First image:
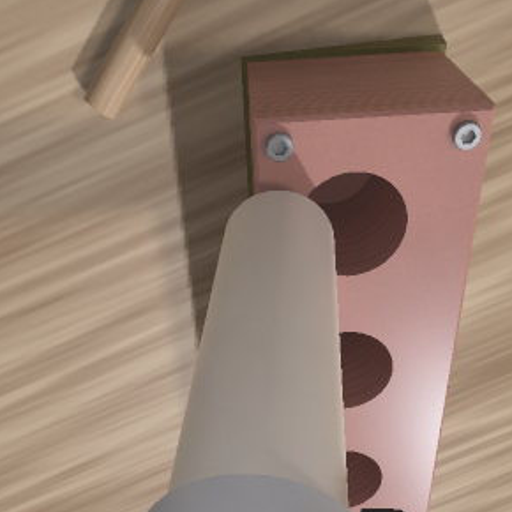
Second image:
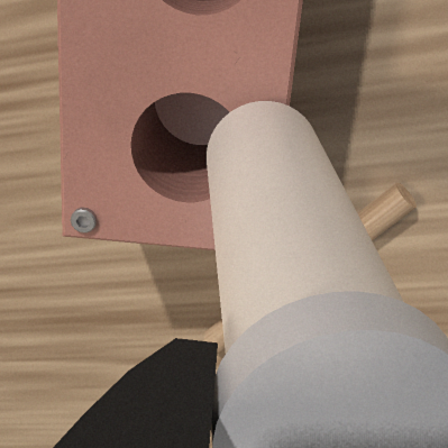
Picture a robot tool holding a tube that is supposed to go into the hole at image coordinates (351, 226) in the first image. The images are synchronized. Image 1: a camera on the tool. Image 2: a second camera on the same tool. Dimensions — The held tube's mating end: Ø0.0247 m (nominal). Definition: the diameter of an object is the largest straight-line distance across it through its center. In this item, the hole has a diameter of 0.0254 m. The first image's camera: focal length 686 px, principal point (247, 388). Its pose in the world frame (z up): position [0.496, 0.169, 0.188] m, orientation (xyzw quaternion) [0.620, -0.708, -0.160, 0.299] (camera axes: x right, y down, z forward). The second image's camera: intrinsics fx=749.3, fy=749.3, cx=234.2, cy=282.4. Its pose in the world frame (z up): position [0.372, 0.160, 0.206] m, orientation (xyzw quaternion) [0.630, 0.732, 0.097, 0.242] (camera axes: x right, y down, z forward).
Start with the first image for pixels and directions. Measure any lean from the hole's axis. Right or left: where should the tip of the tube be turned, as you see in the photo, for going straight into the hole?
left
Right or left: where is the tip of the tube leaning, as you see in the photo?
right
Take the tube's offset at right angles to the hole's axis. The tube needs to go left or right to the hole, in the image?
Right
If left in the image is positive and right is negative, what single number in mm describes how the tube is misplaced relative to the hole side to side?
+16.5 mm
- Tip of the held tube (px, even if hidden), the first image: (278, 241)
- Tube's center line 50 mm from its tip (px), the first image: (267, 377)
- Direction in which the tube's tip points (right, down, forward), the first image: [0.07, -0.63, 0.78]
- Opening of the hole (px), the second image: (187, 149)
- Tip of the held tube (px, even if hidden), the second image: (262, 155)
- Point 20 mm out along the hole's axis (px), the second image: (179, 181)
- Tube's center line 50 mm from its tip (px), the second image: (293, 258)
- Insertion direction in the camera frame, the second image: [0.03, -0.48, 0.88]
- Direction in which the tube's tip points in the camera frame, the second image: [-0.07, -0.48, 0.87]
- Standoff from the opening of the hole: 2.7 mm
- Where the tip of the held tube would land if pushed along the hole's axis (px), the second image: (262, 151)
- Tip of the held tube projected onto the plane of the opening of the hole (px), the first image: (278, 235)
